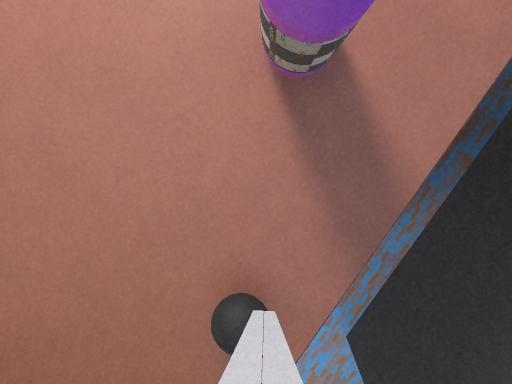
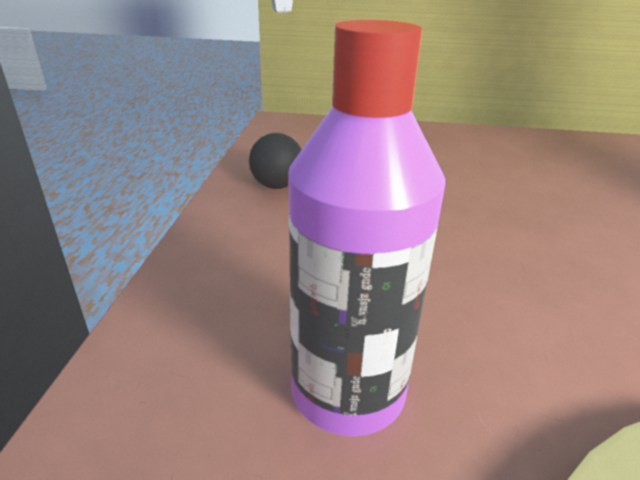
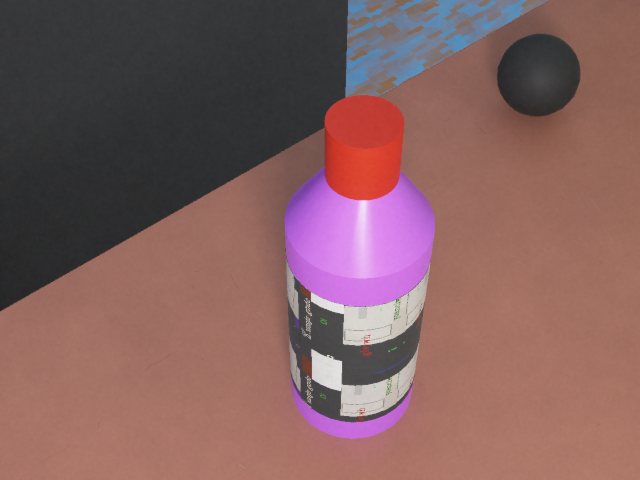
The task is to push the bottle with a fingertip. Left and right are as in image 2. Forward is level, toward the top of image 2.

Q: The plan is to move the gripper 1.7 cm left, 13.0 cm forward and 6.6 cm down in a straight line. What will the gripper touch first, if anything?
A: Nothing
